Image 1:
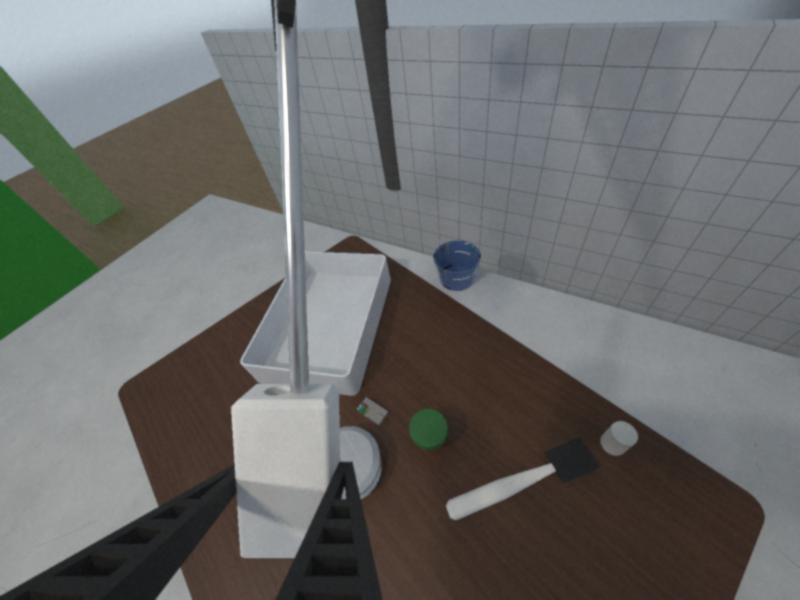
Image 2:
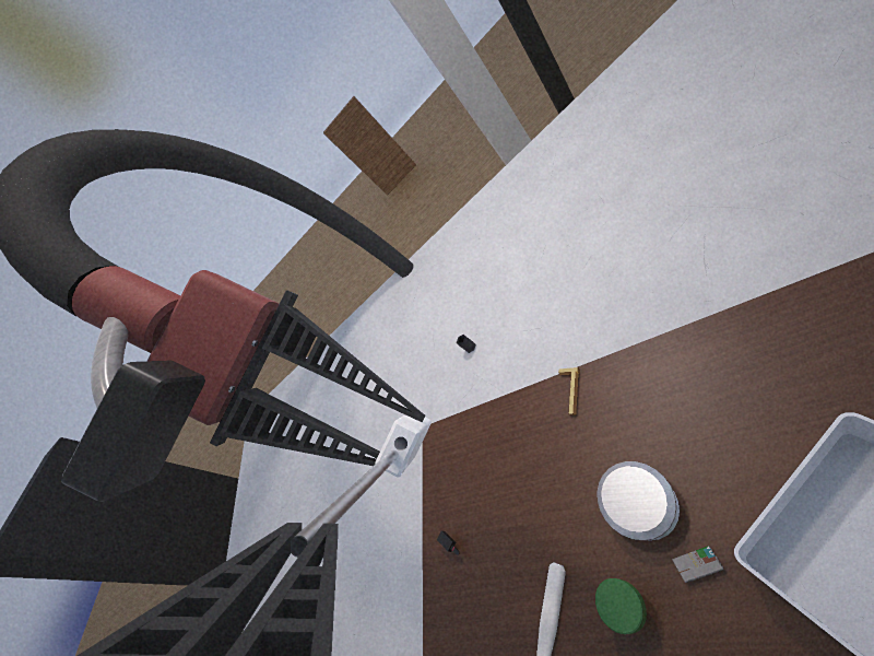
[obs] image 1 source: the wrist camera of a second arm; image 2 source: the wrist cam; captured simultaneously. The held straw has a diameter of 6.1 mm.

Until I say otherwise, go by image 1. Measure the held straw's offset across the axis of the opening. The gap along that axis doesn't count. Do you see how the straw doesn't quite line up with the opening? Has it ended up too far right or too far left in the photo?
It's ended up too far right.
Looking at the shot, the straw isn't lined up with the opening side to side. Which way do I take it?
Left
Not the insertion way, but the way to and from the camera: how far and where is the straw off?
3.6 mm too close to the camera
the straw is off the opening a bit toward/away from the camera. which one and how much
toward, 3.6 mm
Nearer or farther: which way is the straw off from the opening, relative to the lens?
Nearer
